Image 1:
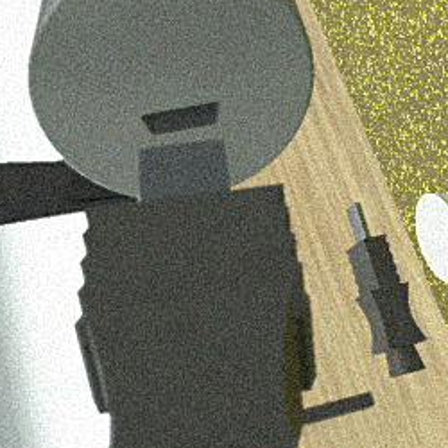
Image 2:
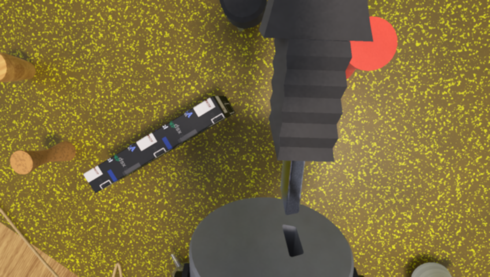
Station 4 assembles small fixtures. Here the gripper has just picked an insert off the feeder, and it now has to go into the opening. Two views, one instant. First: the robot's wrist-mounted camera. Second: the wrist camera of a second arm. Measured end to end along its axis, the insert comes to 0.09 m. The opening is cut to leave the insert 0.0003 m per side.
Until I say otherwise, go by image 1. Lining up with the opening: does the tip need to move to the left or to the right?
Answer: right
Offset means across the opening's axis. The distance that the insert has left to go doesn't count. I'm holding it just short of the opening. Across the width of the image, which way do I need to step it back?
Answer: To the right.
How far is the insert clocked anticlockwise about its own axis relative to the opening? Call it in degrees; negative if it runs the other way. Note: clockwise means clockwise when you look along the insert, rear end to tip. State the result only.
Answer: -3
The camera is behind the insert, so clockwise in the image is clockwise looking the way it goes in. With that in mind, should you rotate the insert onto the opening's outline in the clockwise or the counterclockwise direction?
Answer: Rotate it in the counterclockwise direction.
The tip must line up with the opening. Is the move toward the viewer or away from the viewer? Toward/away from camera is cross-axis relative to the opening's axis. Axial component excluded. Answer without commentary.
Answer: away
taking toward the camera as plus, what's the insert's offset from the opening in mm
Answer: +2 mm
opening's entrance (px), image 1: [183, 118]
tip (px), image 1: [182, 153]
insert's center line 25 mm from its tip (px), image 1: [189, 251]
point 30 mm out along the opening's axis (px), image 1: [192, 221]
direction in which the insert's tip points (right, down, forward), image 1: [-0.02, -0.48, 0.88]
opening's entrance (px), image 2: [292, 239]
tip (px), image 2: [289, 201]
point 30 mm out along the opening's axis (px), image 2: [302, 155]
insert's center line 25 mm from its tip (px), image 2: [297, 121]
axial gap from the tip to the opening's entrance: 15 mm
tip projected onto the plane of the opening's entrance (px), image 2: [285, 240]
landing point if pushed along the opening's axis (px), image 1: [178, 107]
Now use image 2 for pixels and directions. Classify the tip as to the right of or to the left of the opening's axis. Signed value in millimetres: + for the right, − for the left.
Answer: -2
